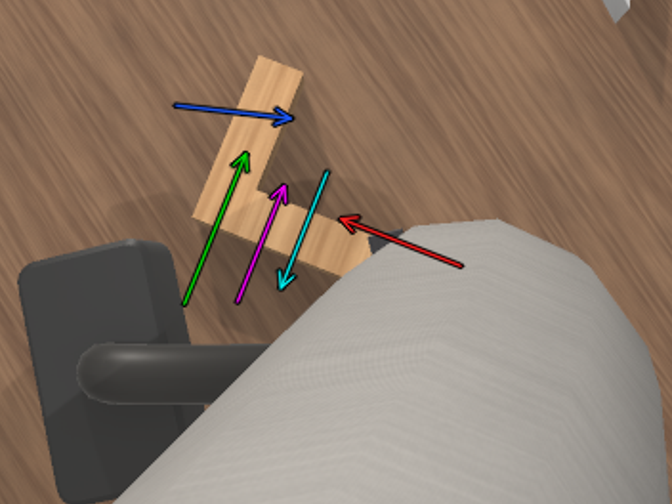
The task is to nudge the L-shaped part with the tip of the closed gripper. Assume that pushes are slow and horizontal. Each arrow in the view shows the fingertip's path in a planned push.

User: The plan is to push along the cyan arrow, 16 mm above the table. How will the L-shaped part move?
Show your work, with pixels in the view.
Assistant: The push goes from [327, 171] to [281, 287].
In the view, it goes mostly down.
The center of mass is at [282, 193].
The push's line passes right of the center of mass.
Pushing down, right of the center of mass, turns it clockwise.
Answer: It slides, and turns clockwise by about 35° (seen from above).
